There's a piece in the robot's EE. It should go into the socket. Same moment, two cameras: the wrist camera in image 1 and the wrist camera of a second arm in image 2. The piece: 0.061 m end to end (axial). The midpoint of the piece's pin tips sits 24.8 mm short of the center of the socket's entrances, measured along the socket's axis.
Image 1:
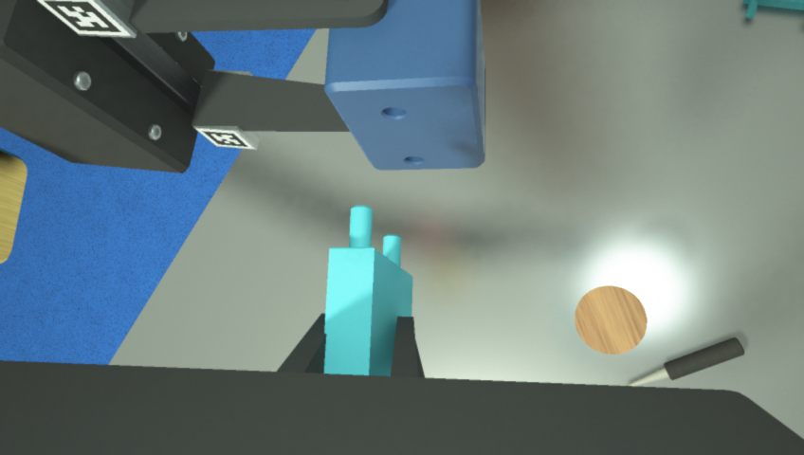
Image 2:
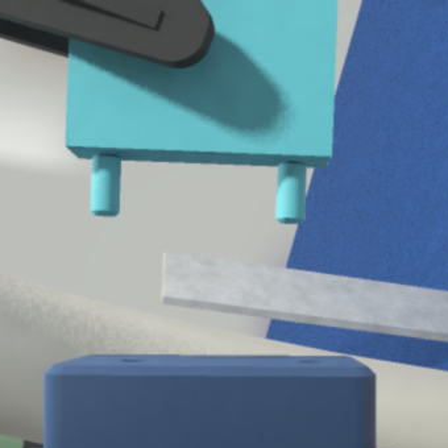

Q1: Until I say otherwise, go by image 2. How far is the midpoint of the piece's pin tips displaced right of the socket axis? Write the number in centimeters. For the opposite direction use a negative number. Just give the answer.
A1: -0.54
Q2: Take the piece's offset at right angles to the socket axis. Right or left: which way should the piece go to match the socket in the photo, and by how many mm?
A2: Right, 5.4 mm
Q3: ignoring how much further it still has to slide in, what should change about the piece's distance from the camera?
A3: make it farther
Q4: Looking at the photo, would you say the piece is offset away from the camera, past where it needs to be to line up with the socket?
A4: No
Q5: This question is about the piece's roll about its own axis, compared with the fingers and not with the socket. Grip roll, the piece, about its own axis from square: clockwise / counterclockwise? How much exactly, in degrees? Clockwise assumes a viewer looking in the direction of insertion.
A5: 11 deg counterclockwise
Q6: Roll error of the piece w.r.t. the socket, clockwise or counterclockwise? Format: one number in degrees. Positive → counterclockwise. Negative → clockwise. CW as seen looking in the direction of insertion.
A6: 2
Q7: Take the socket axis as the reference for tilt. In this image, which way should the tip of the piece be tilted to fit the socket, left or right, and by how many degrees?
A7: Right, 2 degrees
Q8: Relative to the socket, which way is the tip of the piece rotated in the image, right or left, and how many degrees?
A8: Left, 2 degrees
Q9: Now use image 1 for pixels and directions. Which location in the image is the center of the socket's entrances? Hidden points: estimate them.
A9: (405, 139)
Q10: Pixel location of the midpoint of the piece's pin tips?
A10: (378, 222)
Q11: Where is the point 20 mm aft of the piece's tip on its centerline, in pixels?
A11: (375, 302)
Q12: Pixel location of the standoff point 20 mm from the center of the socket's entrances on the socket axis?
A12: (402, 210)
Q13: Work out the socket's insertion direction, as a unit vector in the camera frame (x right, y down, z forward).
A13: [0.04, -0.97, 0.25]
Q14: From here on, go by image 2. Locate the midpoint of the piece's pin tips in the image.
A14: (197, 219)
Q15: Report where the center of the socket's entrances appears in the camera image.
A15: (227, 361)
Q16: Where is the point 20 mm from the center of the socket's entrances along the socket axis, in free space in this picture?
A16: (228, 249)
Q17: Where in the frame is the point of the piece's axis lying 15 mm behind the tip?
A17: (200, 131)
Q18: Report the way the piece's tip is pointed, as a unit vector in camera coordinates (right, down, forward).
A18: [-0.04, 1.00, 0.01]
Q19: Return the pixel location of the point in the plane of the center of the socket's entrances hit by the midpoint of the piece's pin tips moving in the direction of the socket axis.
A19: (196, 362)
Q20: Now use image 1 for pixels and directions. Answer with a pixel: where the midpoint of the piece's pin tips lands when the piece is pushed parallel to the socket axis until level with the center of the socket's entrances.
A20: (383, 132)
